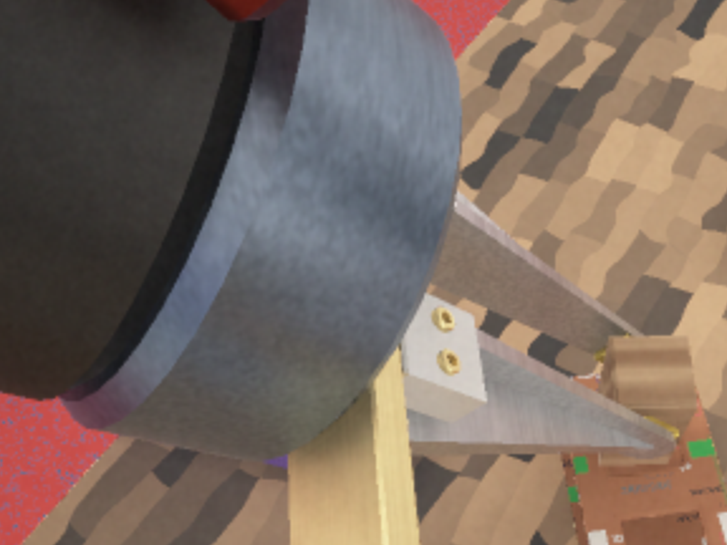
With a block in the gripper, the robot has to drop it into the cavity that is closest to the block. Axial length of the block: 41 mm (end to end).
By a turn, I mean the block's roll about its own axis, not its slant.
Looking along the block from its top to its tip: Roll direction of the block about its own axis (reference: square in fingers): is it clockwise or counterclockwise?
clockwise
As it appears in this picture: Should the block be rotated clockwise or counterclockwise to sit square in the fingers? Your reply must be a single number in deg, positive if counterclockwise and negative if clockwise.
7
